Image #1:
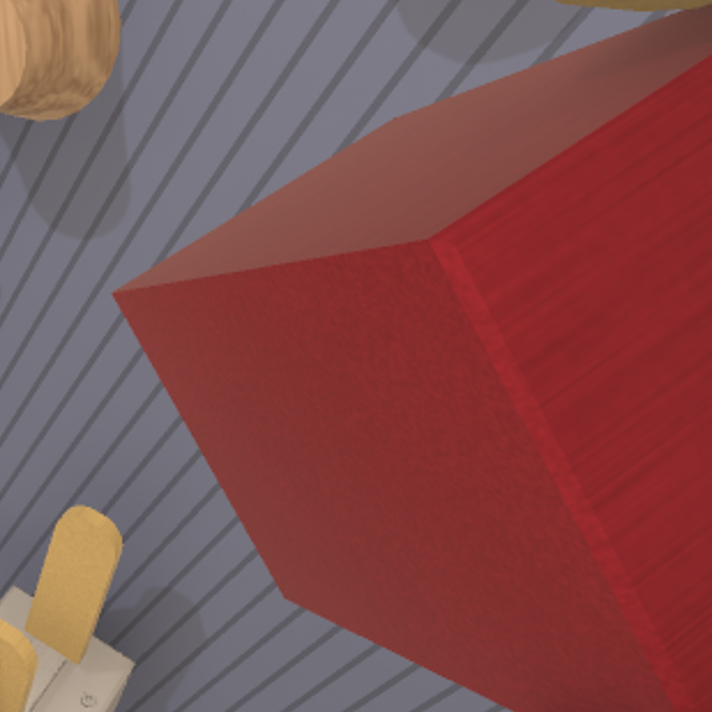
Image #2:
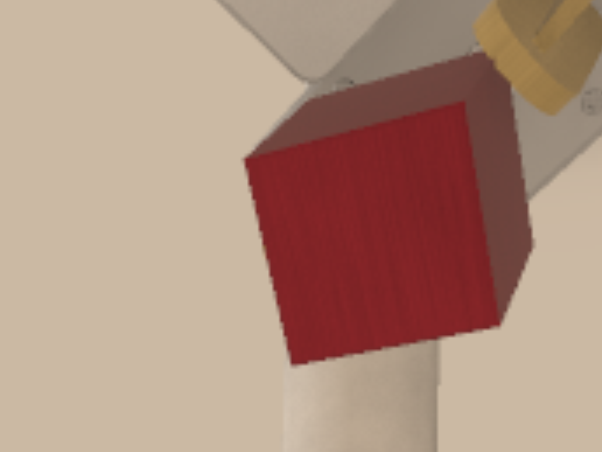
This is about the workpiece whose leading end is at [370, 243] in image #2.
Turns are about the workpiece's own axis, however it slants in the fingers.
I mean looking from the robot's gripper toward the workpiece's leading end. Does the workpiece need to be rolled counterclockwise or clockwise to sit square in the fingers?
clockwise
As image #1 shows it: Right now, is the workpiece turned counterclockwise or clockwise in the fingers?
counterclockwise
